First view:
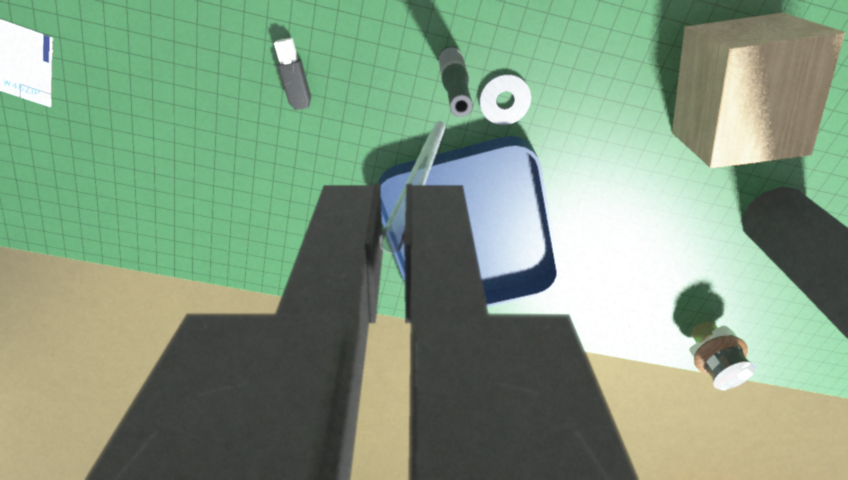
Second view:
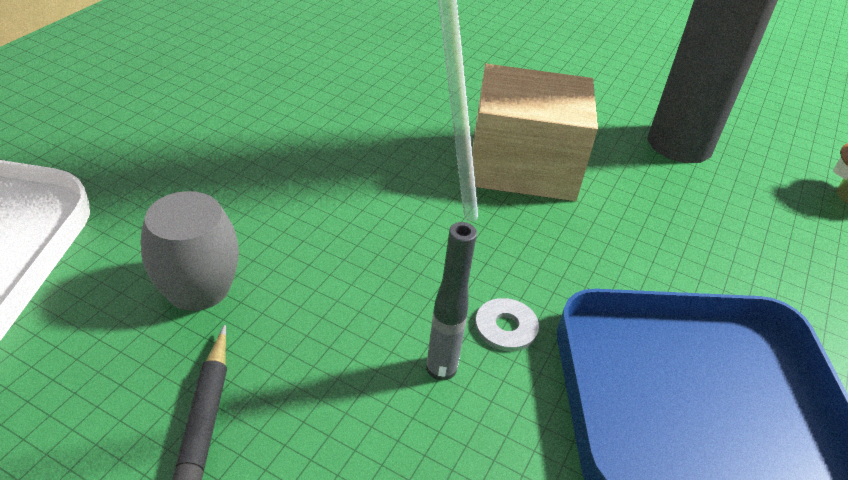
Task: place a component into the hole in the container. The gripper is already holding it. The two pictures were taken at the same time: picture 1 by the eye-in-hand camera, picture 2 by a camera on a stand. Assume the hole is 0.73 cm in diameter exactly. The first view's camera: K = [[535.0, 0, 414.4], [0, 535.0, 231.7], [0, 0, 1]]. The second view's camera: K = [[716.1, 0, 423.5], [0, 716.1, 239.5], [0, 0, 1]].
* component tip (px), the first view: (439, 126)
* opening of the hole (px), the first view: (461, 106)
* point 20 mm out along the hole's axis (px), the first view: (464, 118)
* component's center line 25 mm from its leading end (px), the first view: (435, 136)
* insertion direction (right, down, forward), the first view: [0.00, -0.53, 0.85]
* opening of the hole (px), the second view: (463, 230)
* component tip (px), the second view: (471, 216)
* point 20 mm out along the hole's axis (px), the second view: (468, 197)
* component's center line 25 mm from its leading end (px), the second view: (466, 173)
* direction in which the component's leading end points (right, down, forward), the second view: [0.12, 0.67, 0.73]
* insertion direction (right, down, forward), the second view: [-0.08, 0.72, 0.68]
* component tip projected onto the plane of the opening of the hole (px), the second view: (465, 251)
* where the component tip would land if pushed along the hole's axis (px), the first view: (437, 113)
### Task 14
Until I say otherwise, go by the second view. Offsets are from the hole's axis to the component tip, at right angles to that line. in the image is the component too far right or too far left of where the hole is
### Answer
too far right
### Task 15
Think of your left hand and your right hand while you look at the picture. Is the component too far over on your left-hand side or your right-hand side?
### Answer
It's too far over on the right-hand side.
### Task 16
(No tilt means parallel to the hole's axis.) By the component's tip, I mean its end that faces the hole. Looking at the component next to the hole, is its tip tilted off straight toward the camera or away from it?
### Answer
Its tip is tilted off away from the camera.
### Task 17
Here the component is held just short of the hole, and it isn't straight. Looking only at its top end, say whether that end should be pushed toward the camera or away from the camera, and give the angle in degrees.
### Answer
Away from the camera, 6°
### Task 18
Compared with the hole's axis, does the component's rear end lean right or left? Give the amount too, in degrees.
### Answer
11° left
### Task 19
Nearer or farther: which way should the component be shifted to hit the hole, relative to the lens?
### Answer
Farther
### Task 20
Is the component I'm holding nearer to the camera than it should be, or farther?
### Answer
It's nearer than it should be.
